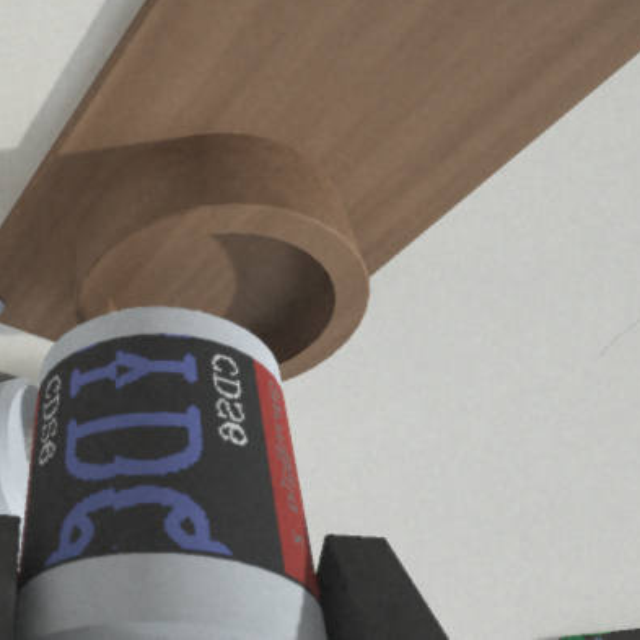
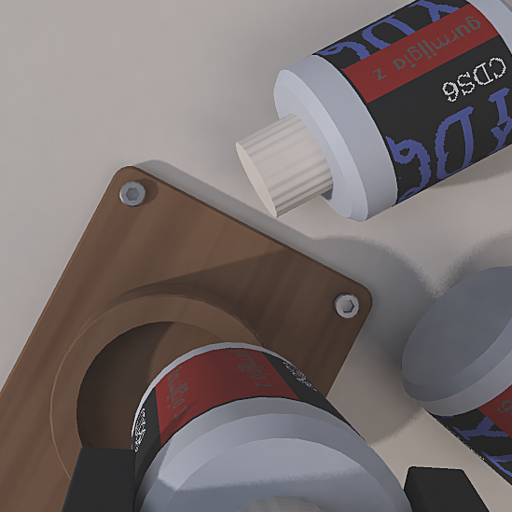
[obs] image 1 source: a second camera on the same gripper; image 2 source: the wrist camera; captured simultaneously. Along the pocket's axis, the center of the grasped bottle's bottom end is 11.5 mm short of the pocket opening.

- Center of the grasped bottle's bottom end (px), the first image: [157, 373]
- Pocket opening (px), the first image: [219, 313]
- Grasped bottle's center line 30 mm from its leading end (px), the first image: [164, 598]
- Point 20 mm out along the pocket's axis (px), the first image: [238, 430]
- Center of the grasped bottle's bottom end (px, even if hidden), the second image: [228, 437]
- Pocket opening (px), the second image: [167, 412]
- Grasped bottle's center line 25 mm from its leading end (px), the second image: [255, 506]
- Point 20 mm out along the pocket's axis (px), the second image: [169, 455]
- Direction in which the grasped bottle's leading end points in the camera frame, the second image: [-0.04, 0.03, 1.00]
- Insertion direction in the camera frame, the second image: [-0.01, 0.03, 1.00]
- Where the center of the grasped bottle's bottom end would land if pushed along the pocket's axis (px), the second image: [222, 415]
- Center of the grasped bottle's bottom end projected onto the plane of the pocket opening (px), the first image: [152, 310]
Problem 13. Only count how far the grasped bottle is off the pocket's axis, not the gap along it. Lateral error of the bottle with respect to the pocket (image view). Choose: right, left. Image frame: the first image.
Left
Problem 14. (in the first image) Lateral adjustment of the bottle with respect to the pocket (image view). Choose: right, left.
Right
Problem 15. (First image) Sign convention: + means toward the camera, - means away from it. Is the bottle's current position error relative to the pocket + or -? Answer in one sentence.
The error is +.
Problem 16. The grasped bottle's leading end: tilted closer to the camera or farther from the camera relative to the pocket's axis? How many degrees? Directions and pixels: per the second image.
0 deg
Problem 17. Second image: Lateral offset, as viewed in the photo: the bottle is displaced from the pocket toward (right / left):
Right
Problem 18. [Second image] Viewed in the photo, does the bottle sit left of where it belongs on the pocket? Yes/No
No
